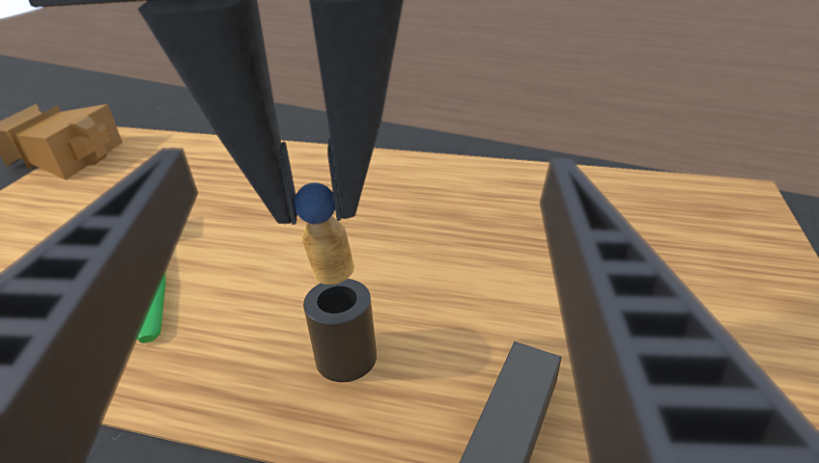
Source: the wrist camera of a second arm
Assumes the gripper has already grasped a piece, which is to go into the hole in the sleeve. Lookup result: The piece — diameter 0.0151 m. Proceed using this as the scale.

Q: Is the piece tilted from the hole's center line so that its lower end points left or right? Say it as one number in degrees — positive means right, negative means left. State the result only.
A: 5

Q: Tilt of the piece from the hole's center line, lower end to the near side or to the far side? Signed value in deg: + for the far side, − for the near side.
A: 5

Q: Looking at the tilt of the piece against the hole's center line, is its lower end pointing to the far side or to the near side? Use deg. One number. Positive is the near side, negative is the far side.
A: -5

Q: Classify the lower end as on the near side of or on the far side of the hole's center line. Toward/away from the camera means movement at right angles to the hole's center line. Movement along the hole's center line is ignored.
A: Near side

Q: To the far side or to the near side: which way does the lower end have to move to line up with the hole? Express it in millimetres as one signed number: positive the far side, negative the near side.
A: 2.8

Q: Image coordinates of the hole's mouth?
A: (337, 299)

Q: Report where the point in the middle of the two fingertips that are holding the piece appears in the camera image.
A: (317, 214)

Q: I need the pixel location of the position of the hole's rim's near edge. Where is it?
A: (339, 313)

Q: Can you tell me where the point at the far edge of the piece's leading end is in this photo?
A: (331, 257)

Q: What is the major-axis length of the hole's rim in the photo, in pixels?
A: 40 px

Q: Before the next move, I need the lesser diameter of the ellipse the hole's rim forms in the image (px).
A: 27 px

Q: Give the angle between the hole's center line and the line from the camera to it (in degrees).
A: 48°

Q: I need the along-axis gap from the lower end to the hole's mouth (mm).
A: 16.8 mm

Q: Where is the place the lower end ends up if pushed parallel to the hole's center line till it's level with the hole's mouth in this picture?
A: (339, 303)

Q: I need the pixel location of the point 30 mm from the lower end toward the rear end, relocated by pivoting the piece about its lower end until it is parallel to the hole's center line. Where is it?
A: (323, 200)
